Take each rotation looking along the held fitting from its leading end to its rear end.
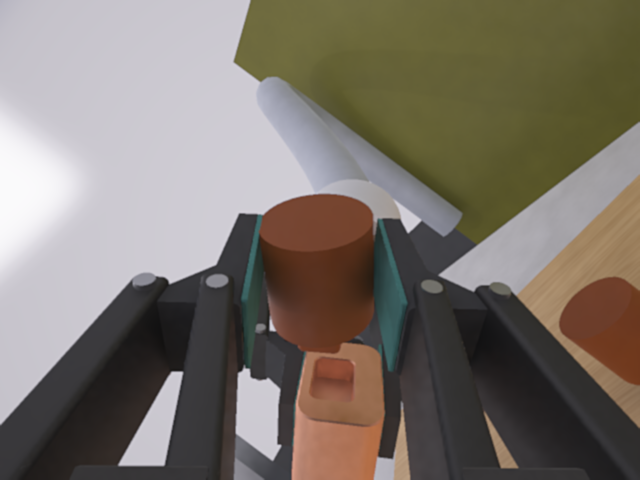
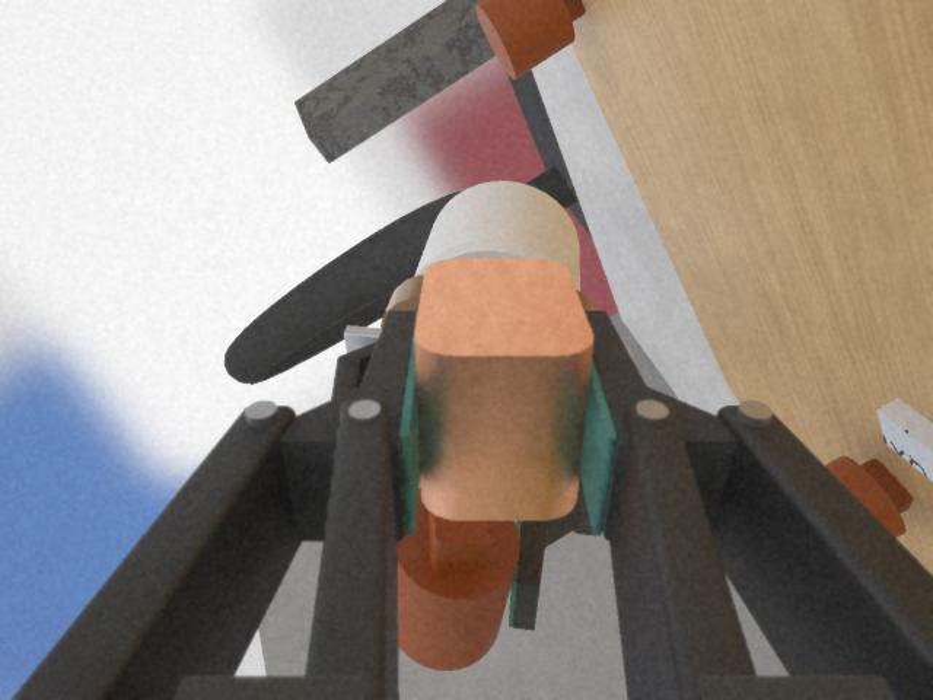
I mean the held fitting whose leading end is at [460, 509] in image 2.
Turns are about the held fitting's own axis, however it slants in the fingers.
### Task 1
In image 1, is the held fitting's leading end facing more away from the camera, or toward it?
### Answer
Away
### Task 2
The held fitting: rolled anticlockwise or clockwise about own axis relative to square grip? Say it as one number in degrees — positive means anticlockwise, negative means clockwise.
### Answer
+12
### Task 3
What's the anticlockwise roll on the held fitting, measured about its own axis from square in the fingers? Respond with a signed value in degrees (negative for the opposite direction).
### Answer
+12
